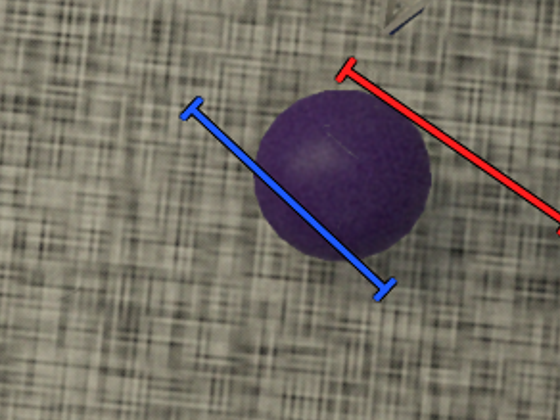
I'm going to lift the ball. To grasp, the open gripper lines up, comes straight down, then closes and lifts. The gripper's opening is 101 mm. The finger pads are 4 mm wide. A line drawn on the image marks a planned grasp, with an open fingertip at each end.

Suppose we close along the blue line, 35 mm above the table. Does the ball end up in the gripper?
No.
